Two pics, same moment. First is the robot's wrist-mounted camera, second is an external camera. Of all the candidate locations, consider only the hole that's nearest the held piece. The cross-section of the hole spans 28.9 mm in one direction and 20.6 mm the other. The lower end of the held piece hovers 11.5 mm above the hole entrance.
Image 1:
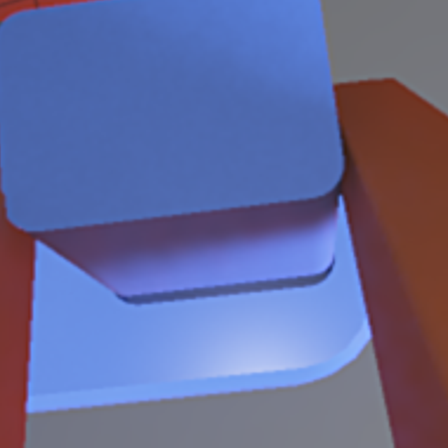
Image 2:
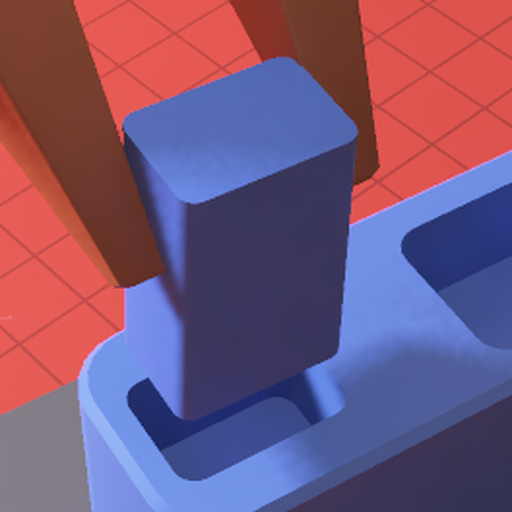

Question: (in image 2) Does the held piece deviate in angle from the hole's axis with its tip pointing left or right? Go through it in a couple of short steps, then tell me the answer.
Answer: Tip at [232, 342]
30 mm back along its center line: [237, 196]
If it were straight, that would be at [225, 196]
The difference has a component of 11.4 px right
At about 7.34 px/mm, that's 11.4 / 7.34 = 1.6 mm
Its top leans asin(1.6 / 30) = 3° that way, so its tip points left
=> left

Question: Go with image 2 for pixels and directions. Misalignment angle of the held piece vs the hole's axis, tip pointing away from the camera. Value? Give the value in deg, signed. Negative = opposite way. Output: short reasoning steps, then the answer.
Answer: If it were straight, the held piece would be seen about 41° from end-on
It's seen about 41° from end-on
Its top leans 41 - 41 = 0°
=> 0

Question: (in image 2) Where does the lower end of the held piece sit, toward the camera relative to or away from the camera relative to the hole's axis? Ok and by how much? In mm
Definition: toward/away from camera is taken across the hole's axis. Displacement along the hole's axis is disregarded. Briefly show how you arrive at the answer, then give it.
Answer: Tip at [232, 342], hole at [236, 397]
Gap along the axis ≈ 11.5 mm
Pushed straight in, it lands at [234, 394]
Its miss has a component of 3.5 px away from the camera
Scale that way ≈ 5.34 px/mm
Offset = 3.5 / 5.34 = 0.7 mm
=> away, 0.7 mm

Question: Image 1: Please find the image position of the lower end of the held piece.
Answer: [211, 205]

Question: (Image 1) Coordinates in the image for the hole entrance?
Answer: [215, 215]

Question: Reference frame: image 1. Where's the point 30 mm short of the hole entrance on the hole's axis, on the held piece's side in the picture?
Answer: [202, 167]

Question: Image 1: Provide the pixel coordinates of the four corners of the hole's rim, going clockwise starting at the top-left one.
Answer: [98, 151], [316, 126], [338, 283], [111, 307]

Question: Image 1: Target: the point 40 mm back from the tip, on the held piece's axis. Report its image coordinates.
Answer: [166, 110]

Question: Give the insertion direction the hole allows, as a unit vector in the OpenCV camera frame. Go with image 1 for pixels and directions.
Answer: [0.09, 0.25, 0.96]

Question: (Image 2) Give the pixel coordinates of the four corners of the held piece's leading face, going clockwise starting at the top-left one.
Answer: [118, 334], [277, 266], [346, 351], [182, 426]

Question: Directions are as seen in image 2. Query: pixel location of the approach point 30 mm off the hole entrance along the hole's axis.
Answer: [230, 258]

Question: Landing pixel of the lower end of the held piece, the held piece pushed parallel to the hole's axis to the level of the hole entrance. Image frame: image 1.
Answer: [215, 221]

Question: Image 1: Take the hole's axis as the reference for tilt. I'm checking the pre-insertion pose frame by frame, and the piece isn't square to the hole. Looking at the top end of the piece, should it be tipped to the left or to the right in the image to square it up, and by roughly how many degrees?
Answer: To the right, about 3°
